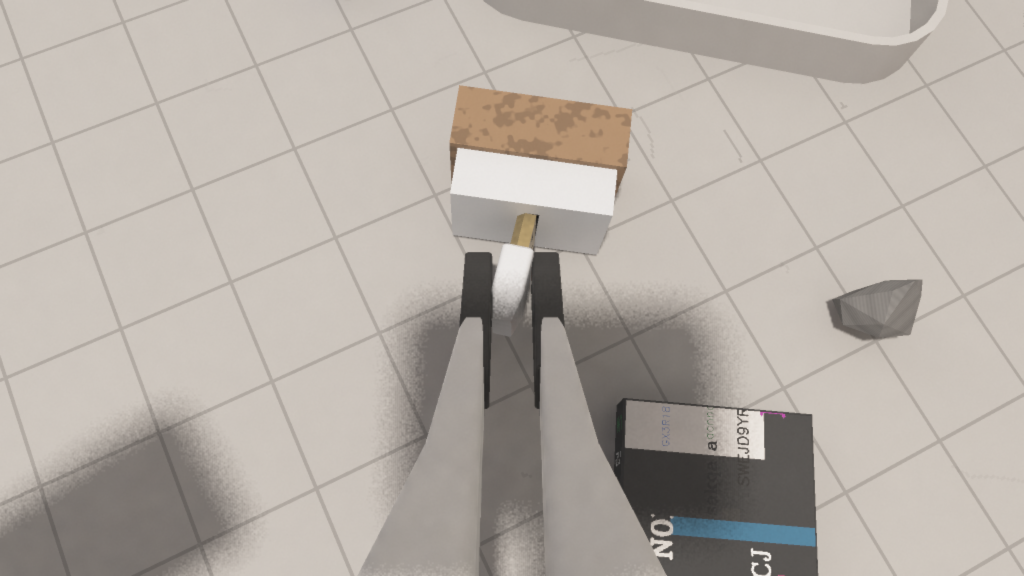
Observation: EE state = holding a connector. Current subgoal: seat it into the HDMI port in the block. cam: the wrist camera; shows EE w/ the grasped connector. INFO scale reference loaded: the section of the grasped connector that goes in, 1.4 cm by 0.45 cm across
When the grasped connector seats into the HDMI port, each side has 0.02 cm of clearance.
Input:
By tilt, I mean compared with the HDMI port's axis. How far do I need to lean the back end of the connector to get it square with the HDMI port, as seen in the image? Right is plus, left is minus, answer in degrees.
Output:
6°
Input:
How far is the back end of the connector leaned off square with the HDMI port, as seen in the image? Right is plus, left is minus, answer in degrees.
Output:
-6°
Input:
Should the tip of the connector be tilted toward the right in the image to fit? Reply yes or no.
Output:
no
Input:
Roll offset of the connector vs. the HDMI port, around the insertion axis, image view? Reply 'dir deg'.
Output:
ccw 3
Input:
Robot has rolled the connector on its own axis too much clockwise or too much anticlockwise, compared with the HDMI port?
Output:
anticlockwise
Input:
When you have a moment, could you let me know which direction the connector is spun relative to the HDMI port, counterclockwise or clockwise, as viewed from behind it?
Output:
Counterclockwise
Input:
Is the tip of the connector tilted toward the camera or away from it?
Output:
away
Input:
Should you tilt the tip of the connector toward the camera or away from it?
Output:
toward
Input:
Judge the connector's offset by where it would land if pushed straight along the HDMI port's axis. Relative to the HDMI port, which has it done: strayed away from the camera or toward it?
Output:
toward
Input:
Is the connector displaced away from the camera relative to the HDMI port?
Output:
No
